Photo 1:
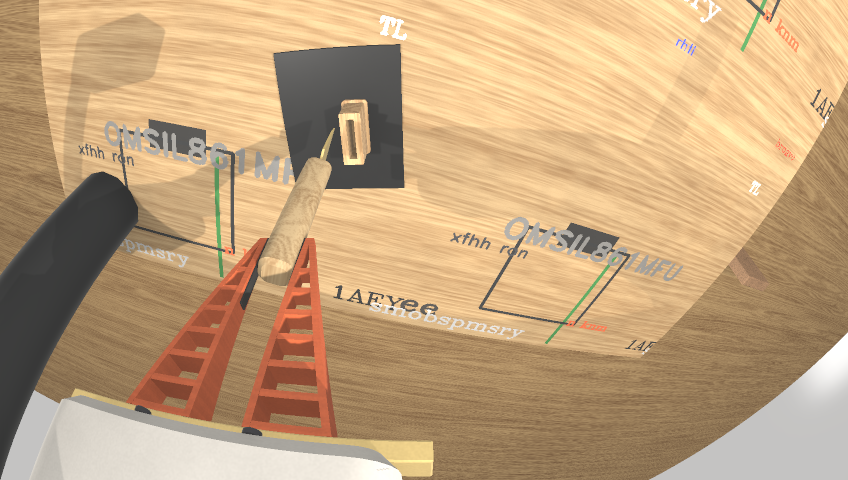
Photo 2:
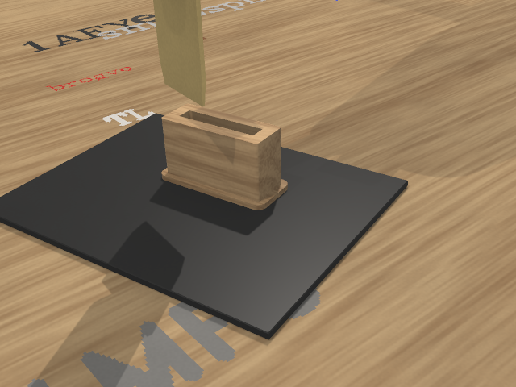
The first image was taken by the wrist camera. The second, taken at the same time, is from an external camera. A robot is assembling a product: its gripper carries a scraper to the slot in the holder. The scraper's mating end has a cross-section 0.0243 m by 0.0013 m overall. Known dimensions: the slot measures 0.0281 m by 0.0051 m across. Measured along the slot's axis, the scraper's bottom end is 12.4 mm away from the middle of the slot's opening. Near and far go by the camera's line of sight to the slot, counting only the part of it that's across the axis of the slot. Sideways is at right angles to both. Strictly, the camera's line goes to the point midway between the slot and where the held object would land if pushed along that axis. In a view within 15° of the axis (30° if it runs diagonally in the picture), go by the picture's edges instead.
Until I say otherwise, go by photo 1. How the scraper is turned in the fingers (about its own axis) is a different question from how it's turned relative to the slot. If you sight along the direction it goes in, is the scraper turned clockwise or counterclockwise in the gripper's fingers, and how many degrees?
Clockwise, 21 degrees

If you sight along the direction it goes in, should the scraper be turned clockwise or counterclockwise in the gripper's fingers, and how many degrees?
Counterclockwise, 21 degrees

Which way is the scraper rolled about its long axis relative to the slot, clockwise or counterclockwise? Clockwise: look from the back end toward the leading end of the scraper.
Clockwise

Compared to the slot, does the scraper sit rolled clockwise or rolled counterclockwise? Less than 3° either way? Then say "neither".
Clockwise
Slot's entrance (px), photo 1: (351, 139)
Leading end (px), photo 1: (329, 143)
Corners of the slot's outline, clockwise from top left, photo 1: (345, 119), (353, 119), (357, 159), (349, 159)
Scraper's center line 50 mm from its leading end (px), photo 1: (310, 186)
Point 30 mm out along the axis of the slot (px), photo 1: (343, 161)
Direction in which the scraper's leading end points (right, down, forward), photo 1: [0.00, -0.64, 0.77]
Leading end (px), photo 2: (183, 94)
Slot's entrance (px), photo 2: (219, 122)
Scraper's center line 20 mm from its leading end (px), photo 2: (177, 26)
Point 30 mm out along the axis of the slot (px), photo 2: (213, 26)
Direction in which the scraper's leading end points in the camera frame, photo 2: [0.03, 0.86, 0.51]
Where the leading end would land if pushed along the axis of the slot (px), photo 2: (187, 133)
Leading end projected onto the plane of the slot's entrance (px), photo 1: (333, 135)

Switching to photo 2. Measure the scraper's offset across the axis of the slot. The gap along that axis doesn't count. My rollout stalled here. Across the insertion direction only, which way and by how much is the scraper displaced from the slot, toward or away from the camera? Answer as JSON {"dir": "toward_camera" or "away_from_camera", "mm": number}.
{"dir": "toward_camera", "mm": 6.2}

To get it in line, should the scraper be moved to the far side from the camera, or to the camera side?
To the far side from the camera, 6.2 mm.
